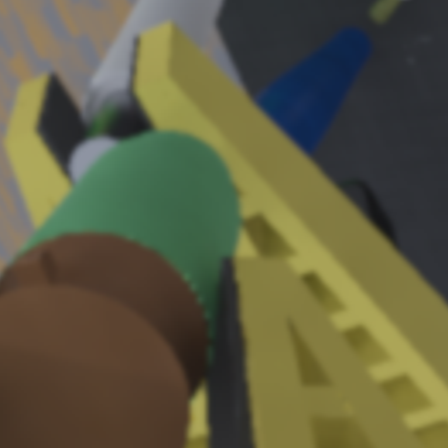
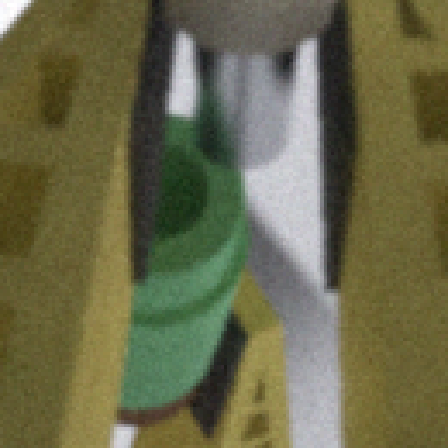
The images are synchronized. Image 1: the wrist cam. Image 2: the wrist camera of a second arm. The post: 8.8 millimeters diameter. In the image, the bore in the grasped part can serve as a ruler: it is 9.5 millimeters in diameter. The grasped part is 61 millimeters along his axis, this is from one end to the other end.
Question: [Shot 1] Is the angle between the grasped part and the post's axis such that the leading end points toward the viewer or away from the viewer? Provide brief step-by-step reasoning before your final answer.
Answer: If it were straight, the grasped part would be seen about 27° from end-on
It's seen about 17° from end-on
Its rear end leans 27 - 17 = 10° toward the viewer, so its leading end points away from the viewer
So: away
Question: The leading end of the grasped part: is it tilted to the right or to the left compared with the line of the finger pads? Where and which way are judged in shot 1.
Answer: right
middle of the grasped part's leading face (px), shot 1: x=169, y=194
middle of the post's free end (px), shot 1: x=104, y=170
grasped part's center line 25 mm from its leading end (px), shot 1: x=137, y=257
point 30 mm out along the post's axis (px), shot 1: x=49, y=291
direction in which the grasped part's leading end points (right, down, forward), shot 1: [0.22, -0.26, 0.94]
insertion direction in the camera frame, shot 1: [0.22, -0.43, 0.87]
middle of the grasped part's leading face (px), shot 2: x=155, y=189
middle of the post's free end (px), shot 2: x=241, y=129
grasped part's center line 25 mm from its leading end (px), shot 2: x=144, y=279
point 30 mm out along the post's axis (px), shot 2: x=231, y=288
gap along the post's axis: 3.3 mm
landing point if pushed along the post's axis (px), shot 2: x=154, y=169
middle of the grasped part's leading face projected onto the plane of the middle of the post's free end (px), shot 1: x=172, y=183
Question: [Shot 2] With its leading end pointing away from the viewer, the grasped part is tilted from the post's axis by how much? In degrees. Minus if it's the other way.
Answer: -10
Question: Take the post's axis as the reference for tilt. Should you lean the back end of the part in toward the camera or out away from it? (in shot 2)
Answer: toward
